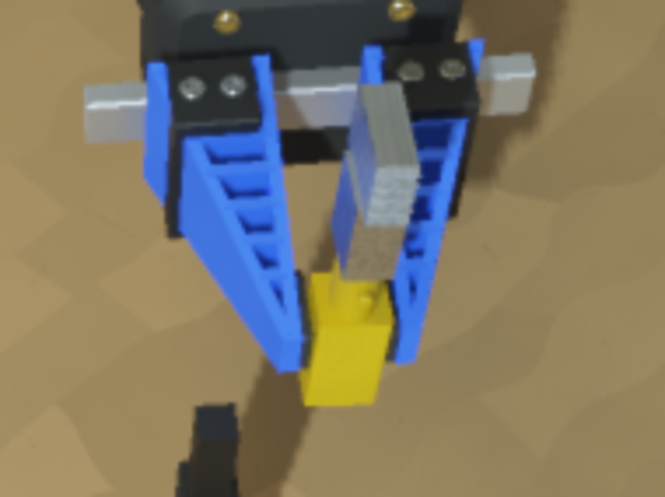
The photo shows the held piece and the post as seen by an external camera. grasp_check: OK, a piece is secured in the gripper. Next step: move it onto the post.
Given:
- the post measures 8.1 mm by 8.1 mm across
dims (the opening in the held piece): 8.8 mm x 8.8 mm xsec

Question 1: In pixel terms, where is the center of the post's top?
(217, 421)
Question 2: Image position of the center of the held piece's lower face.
(334, 379)
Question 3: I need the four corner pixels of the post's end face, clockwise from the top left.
(195, 405), (235, 402), (239, 438), (199, 441)
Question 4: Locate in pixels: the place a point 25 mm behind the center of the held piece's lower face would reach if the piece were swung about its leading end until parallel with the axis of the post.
(349, 309)
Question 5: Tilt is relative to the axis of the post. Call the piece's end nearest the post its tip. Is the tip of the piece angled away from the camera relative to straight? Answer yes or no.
no
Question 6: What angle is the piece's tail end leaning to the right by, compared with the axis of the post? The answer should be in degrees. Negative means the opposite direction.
1
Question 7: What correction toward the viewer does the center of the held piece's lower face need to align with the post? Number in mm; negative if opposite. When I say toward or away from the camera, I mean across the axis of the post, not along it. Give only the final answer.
6.5
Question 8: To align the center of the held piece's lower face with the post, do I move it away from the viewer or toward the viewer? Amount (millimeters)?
6.5 mm toward
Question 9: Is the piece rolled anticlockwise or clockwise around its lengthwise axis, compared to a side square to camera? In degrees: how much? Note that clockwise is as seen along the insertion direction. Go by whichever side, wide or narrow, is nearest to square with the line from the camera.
17° anticlockwise
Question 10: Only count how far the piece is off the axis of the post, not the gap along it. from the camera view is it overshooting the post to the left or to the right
to the right
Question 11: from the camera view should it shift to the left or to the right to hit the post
to the left
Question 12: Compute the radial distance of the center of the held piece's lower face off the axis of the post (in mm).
22.5
